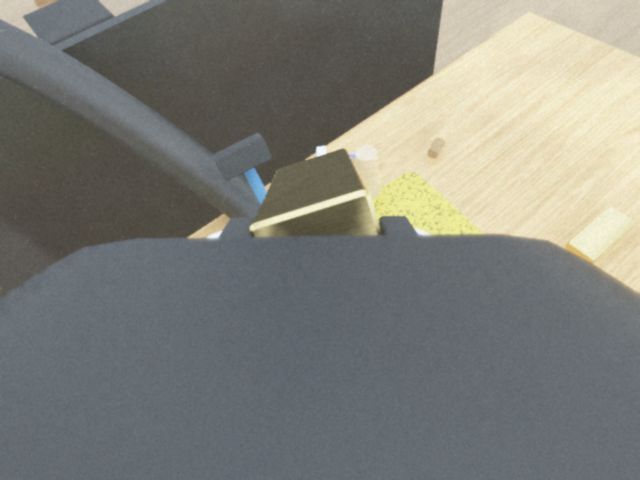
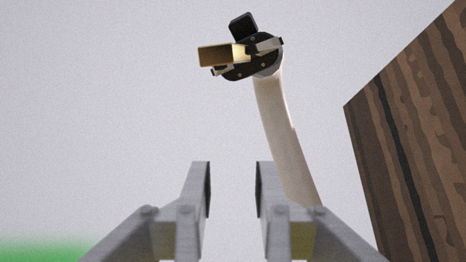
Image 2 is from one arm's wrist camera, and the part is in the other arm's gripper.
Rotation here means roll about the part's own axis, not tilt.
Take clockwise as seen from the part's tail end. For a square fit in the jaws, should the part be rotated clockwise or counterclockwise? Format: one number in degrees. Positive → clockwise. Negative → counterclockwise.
17
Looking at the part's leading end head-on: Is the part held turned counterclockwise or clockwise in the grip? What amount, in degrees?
clockwise, 17°
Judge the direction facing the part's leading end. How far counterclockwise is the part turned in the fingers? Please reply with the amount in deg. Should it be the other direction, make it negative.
-17
